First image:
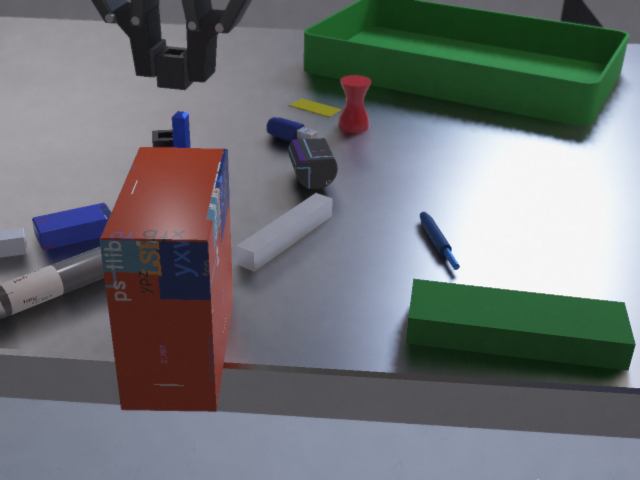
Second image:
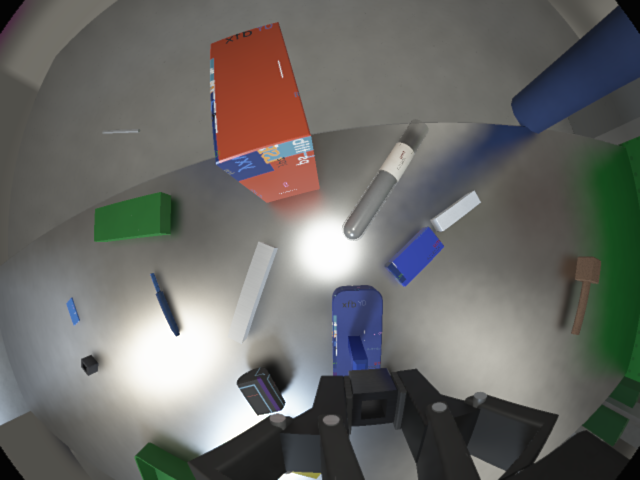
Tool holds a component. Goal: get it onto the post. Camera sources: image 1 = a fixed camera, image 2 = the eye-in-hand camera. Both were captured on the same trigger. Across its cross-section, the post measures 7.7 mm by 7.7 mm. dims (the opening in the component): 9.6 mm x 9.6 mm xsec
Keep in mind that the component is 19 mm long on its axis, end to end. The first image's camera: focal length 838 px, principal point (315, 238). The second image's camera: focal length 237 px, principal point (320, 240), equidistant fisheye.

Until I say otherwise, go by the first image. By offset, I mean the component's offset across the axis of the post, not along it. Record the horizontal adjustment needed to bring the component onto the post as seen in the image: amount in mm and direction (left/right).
1 mm right

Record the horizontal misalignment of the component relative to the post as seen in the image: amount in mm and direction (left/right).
1 mm left

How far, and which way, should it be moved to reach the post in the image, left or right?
1 mm right
